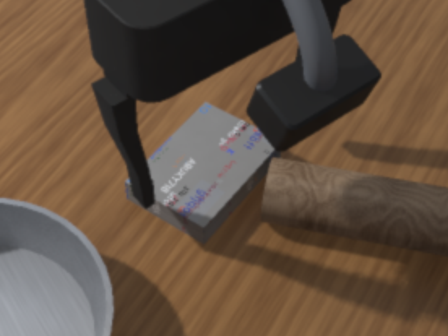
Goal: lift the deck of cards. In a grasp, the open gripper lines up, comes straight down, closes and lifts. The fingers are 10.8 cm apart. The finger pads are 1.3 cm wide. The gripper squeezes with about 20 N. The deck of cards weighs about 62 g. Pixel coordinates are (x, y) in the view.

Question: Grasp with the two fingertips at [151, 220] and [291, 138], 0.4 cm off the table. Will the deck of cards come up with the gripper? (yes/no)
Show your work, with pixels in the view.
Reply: Way in: clear.
The fingers overlap it by 1.2 cm from their tips.
Width at the pads: 8.8 cm
Once gripped, the pads press on it about 10° from head-on.
Weight: about 62 g
Center of mass: [204, 169], 1.0 cm horizontally from the middle of where it's gripped
The pads can hold that.
Answer: yes
